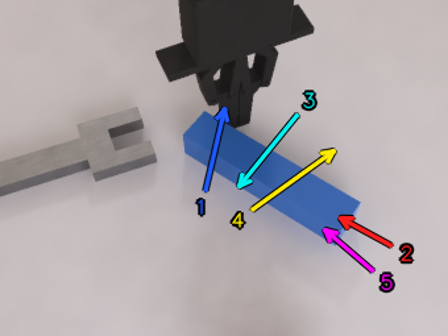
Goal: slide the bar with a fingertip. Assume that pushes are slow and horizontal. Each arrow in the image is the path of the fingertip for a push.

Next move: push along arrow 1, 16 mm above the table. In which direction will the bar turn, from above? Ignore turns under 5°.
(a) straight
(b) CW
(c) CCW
b
